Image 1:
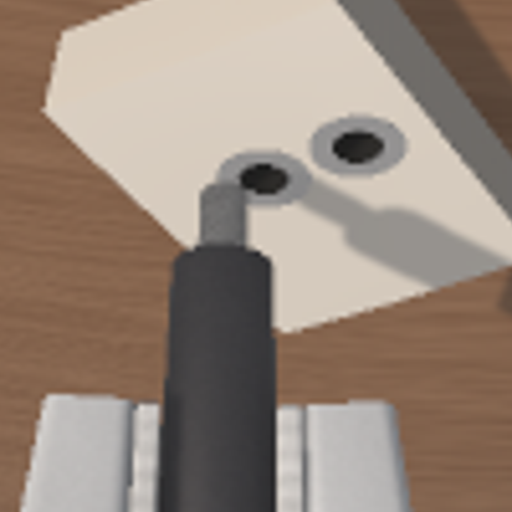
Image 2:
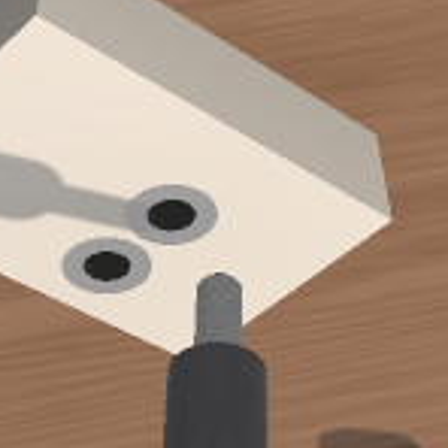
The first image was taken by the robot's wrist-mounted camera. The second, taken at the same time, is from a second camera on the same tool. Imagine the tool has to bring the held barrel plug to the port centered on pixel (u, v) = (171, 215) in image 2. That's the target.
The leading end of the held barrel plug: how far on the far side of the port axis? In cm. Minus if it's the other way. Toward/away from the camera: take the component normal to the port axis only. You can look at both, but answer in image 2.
0.42
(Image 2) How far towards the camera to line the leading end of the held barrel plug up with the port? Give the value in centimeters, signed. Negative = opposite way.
0.42
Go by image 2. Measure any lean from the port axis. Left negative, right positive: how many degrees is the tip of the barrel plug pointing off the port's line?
3°
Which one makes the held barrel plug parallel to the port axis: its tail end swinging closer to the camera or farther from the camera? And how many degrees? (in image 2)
Farther, 1°
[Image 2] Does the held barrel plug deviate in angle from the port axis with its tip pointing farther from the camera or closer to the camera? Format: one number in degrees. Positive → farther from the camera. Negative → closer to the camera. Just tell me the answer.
1
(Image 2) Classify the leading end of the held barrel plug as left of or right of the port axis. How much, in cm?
Right, 0.58 cm
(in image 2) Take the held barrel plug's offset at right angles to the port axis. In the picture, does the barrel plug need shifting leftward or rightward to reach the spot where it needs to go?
It needs shifting leftward.
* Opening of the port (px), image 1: (263, 179)
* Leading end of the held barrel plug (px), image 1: (224, 190)
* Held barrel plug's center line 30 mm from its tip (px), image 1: (219, 425)
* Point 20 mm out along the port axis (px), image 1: (256, 317)
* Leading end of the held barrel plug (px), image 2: (219, 282)
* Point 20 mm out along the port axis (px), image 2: (169, 377)
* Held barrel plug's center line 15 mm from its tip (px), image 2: (216, 408)
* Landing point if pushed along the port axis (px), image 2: (218, 235)
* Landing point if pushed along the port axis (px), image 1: (228, 148)
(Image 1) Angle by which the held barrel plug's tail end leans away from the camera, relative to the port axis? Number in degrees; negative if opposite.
2
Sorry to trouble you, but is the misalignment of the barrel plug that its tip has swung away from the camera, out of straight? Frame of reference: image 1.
No
